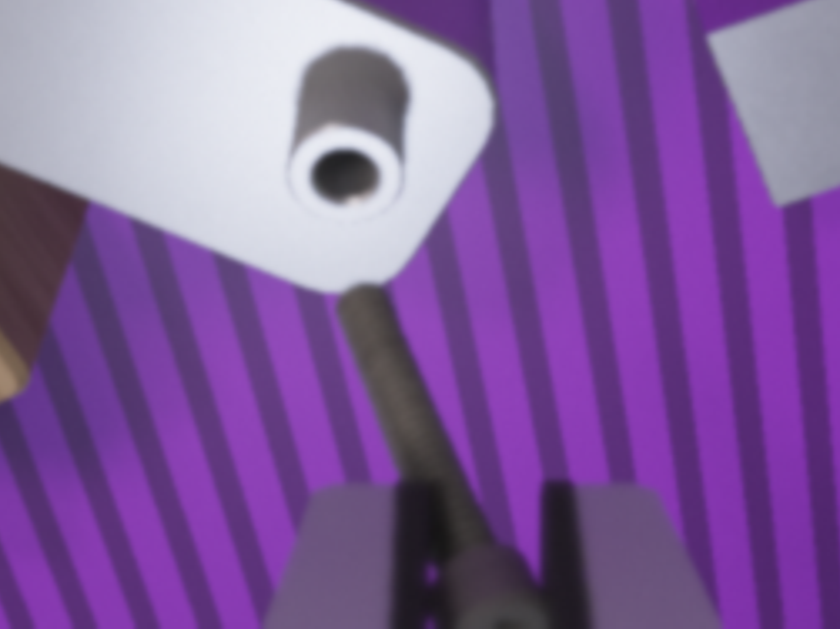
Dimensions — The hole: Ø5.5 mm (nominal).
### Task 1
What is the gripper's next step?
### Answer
Swing the grasped bolt's tail end 18° left and 3° to the far side, pivoting on its leading end. Shift the grasped bolt 1.9 mm left and 5.2 mm to the far side. Then push it straight in.
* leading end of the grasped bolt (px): [360, 301]
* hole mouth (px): [345, 177]
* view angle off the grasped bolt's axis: 43°
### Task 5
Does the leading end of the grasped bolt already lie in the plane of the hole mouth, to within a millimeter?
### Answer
no
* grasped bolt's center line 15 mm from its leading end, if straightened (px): [348, 474]
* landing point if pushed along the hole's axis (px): [371, 128]
